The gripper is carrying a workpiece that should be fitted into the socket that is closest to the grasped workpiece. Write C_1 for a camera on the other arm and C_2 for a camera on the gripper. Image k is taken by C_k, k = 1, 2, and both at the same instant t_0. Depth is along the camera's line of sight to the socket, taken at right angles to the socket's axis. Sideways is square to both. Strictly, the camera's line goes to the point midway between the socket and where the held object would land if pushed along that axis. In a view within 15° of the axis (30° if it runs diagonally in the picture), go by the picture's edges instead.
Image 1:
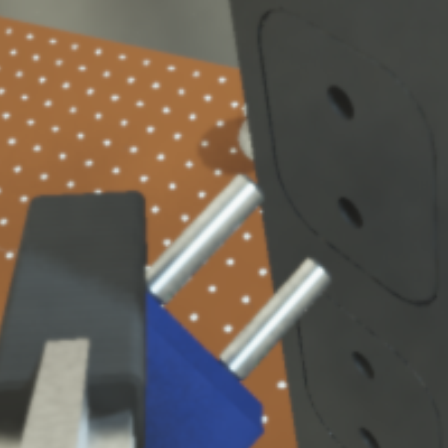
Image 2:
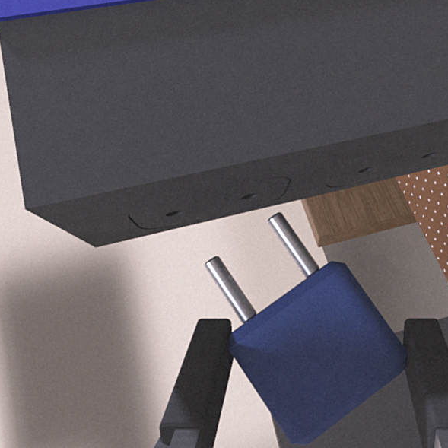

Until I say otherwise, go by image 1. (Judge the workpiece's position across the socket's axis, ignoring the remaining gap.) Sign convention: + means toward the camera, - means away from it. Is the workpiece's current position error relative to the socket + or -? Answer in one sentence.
The error is -.
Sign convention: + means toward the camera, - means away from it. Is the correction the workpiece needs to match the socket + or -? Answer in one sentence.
The correction is +.
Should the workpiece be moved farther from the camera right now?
No
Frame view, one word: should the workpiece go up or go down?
up
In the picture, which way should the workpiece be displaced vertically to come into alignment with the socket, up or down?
Up
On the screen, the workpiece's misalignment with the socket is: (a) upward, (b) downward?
(b) downward
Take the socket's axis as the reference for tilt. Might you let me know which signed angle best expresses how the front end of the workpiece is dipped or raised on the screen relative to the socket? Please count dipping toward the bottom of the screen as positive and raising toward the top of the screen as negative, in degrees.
-12°
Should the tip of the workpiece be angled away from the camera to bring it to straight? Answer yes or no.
yes
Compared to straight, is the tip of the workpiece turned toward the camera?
Yes
